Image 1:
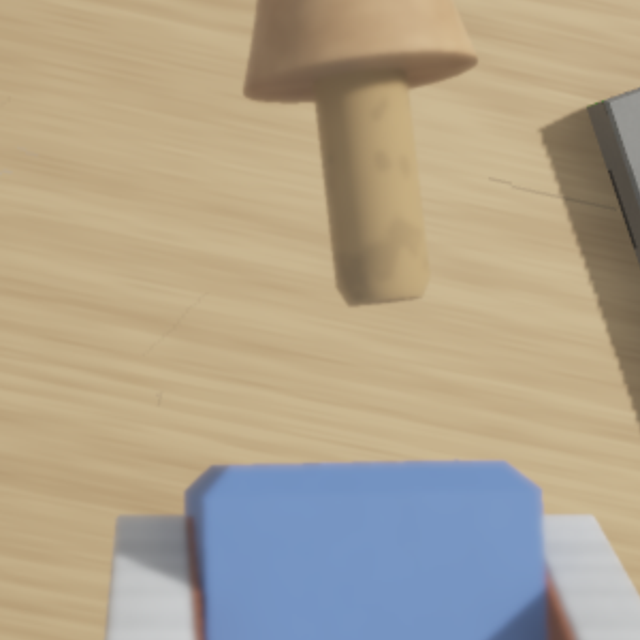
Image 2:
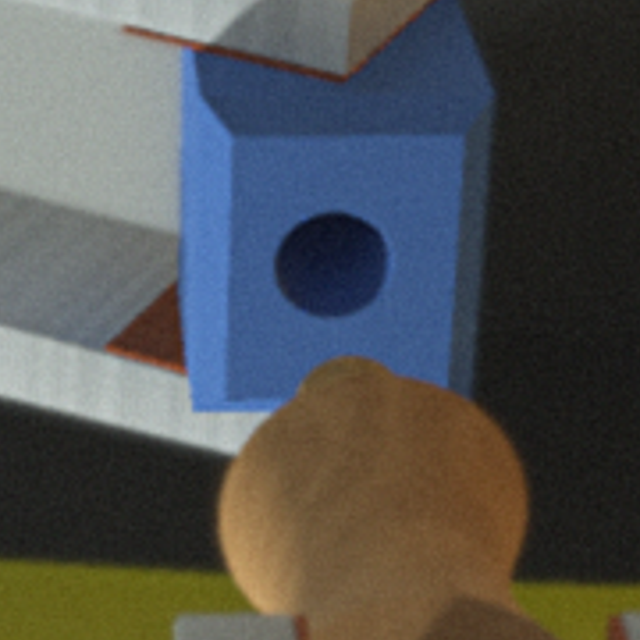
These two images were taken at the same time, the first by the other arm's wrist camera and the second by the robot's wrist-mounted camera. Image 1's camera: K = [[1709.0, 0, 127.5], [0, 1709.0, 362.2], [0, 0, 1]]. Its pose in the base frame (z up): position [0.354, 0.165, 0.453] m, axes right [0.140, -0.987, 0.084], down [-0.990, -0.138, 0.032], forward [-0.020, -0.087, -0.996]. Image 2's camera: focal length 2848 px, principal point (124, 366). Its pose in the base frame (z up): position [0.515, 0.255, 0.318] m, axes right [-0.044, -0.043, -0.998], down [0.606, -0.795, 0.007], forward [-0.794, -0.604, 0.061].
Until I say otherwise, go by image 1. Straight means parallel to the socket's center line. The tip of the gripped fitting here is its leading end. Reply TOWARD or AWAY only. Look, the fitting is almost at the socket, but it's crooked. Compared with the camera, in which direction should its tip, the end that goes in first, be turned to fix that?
TOWARD

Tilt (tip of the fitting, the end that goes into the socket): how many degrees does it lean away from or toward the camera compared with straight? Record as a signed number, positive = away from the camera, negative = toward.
2°

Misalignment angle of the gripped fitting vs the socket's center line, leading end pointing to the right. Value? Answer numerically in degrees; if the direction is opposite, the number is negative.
5

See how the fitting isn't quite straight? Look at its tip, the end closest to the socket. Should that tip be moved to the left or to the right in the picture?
Left
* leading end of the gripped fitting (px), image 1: (385, 301)
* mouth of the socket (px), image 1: (345, 463)
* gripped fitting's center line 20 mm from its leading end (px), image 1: (357, 61)
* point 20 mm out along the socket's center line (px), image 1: (338, 220)
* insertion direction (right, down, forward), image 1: [0.02, 1.00, -0.05]
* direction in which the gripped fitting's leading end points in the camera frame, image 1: [0.11, 0.99, -0.03]
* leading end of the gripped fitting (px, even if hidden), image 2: (347, 397)
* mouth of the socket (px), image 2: (333, 265)
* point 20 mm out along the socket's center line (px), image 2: (364, 398)
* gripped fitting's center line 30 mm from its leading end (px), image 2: (391, 599)
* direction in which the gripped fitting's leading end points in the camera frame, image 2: [-0.02, -0.39, 0.92]
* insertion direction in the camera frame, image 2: [-0.04, -0.47, 0.88]
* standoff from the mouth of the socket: 13.2 mm
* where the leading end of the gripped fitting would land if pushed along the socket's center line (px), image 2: (328, 310)
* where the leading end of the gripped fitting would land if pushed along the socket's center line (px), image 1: (390, 462)
